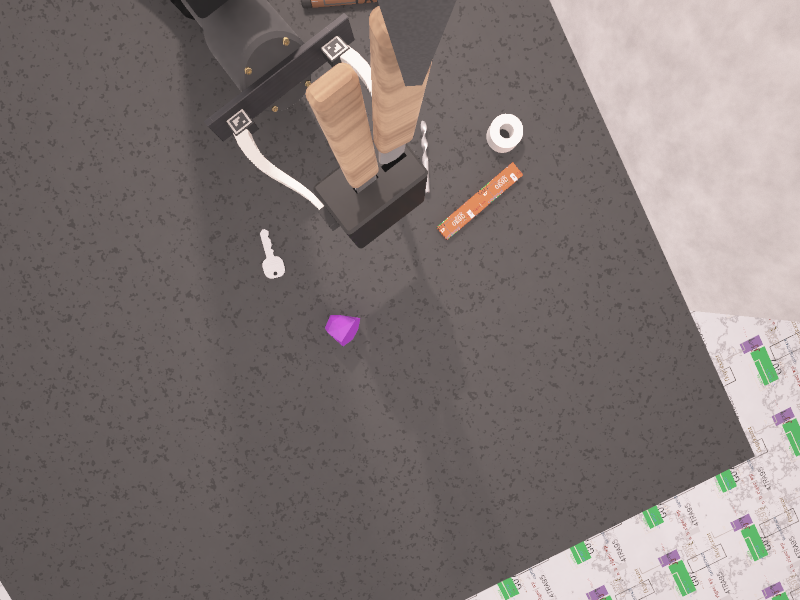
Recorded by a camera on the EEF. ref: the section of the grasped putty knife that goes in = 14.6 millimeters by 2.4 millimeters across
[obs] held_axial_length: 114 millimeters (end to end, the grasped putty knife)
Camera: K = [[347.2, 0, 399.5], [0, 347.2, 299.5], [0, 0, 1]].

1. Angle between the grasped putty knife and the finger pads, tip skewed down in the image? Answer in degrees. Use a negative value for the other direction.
-5
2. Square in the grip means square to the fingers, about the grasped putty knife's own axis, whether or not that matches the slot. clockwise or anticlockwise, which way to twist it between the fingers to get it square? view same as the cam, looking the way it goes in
clockwise
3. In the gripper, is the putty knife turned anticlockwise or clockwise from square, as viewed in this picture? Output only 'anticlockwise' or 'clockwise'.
anticlockwise
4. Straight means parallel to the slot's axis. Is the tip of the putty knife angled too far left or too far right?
Too far left
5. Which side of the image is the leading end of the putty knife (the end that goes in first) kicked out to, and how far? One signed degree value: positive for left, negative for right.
4°
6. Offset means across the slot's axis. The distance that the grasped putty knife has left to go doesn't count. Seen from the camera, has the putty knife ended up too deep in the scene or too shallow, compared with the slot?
Too shallow
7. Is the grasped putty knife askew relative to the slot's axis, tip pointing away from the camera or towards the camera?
Away
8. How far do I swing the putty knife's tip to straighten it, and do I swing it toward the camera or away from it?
6°, toward the camera
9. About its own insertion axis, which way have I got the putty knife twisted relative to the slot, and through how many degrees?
Clockwise, through 10 degrees.
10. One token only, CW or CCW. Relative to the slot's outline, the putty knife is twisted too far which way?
CW
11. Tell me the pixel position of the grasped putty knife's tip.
[390, 160]
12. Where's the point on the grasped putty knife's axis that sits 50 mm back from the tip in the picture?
[394, 122]
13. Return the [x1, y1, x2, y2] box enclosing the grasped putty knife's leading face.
[385, 157, 396, 164]
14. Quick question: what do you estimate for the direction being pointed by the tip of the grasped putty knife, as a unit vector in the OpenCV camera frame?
[-0.06, -0.07, 1.00]
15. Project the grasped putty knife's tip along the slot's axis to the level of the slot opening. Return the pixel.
[391, 169]
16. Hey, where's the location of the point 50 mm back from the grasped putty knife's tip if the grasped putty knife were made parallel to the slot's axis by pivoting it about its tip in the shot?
[384, 111]
